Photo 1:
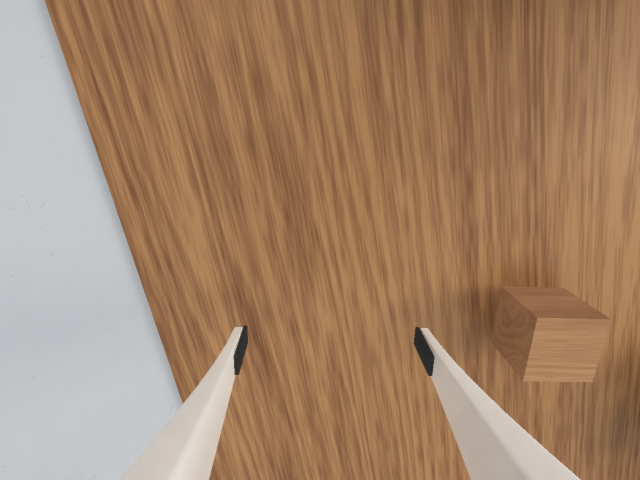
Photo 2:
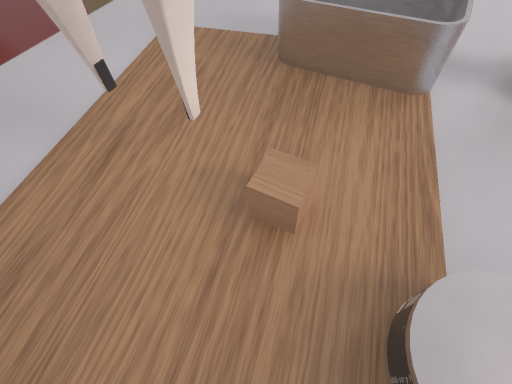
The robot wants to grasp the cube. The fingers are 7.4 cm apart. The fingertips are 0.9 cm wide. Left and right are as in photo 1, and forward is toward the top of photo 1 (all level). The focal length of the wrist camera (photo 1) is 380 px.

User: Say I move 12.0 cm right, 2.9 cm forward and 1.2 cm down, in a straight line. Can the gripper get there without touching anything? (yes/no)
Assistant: yes

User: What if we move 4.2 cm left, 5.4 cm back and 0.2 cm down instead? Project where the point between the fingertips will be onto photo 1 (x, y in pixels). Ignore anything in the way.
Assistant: (244, 429)

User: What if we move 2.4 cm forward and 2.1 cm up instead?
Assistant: (334, 307)

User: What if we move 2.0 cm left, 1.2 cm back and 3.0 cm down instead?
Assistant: (290, 324)

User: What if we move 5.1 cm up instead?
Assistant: (339, 420)

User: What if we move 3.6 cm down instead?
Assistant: (328, 298)

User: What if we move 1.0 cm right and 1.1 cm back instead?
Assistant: (352, 356)

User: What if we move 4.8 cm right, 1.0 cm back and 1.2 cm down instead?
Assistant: (429, 338)

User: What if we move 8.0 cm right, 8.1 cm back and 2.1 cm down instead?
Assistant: (471, 438)
